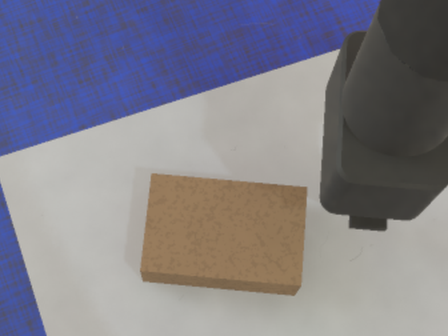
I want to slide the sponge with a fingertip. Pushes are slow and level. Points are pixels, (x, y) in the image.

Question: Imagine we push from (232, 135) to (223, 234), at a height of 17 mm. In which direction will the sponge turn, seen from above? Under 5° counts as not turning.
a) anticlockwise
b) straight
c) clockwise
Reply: b

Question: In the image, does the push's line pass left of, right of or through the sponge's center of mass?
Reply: Through it

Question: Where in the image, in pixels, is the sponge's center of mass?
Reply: (223, 235)

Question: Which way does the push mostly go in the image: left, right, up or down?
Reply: down
